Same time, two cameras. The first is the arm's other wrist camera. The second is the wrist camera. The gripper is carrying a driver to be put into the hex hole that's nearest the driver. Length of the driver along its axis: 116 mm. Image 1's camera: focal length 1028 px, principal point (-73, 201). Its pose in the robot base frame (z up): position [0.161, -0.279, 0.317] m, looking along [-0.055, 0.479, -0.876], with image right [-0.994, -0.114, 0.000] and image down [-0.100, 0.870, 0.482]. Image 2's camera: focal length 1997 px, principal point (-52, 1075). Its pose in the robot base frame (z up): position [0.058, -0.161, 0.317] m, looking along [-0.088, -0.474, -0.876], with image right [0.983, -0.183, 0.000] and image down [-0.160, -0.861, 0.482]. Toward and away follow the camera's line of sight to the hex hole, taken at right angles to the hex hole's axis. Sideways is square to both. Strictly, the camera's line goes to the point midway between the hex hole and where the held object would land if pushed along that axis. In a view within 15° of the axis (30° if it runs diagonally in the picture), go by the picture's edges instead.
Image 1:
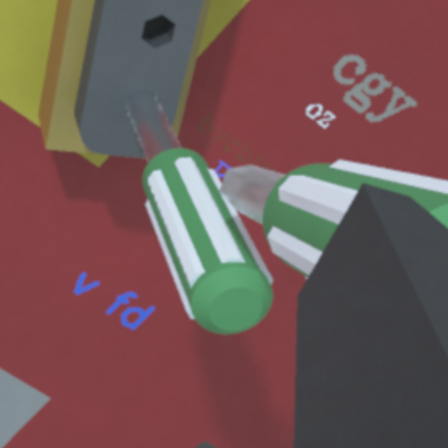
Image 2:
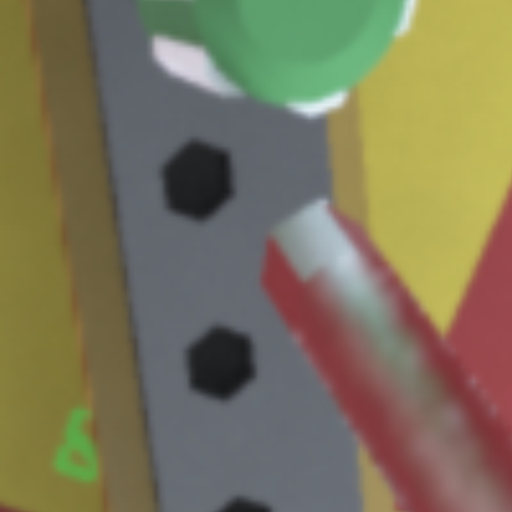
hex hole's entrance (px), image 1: (158, 31)
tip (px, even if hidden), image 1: (241, 186)
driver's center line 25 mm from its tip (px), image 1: (269, 198)
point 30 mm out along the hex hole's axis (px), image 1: (181, 70)
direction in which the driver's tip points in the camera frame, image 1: [0.10, -0.10, 0.99]
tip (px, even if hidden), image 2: (308, 251)
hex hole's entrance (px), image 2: (198, 181)
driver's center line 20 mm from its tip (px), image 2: (388, 369)
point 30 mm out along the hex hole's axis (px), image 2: (226, 204)
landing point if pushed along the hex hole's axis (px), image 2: (196, 165)
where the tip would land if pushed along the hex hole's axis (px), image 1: (156, 37)
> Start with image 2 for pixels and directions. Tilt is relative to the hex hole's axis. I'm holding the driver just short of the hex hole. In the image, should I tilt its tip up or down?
Down
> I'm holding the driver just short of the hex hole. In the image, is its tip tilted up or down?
Up
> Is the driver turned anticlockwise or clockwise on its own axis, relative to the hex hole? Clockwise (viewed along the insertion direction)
clockwise
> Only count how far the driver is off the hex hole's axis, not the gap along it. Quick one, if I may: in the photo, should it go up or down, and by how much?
Down, 1.8 mm
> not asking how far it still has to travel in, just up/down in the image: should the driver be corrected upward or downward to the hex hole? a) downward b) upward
a
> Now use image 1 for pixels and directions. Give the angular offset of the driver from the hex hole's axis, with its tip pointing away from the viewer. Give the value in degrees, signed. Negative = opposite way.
23
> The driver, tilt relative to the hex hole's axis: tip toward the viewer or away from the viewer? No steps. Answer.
away
